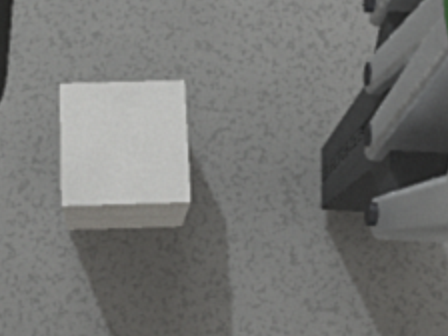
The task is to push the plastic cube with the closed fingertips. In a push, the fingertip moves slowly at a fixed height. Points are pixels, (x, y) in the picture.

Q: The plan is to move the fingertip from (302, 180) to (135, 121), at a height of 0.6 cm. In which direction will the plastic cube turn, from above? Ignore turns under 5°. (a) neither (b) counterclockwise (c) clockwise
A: b
